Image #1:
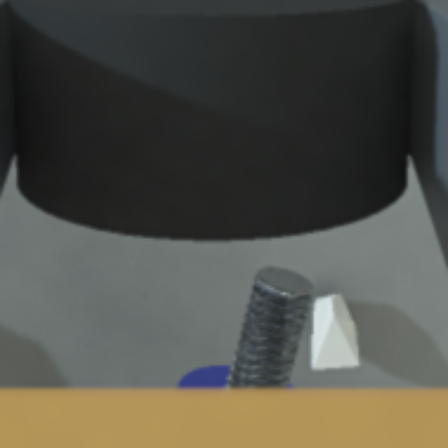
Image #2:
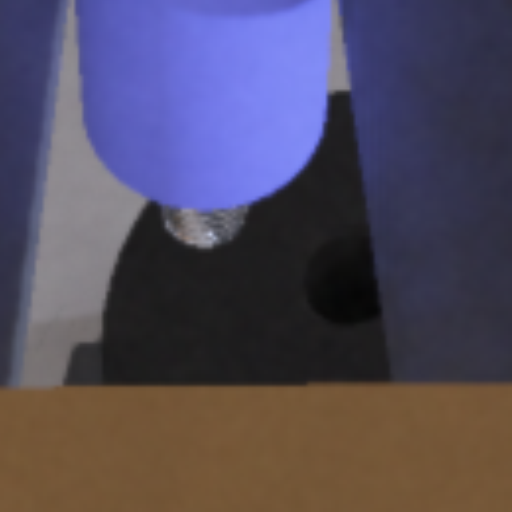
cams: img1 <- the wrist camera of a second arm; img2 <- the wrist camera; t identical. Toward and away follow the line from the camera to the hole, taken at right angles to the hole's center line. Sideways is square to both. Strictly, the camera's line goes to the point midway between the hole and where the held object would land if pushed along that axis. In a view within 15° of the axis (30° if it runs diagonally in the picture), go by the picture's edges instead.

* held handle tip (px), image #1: [285, 279]
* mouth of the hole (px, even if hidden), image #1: [204, 166]
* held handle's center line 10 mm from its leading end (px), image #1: [266, 350]
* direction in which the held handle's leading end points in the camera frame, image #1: [0.24, -0.96, -0.15]
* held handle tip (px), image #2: [204, 209]
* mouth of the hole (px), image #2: [348, 275]
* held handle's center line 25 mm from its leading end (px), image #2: [203, 51]
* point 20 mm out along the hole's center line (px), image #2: [307, 171]
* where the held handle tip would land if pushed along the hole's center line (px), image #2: [242, 284]
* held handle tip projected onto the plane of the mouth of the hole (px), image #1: [286, 164]
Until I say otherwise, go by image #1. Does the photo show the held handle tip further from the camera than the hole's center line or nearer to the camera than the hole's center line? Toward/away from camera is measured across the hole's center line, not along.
further
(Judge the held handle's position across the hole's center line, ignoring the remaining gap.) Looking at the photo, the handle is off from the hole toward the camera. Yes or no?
No
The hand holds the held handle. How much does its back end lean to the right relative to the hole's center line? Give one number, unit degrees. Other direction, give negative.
-14
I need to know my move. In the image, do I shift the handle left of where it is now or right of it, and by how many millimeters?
Left of it, 10.3 mm
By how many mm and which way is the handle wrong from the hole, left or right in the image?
10.3 mm right
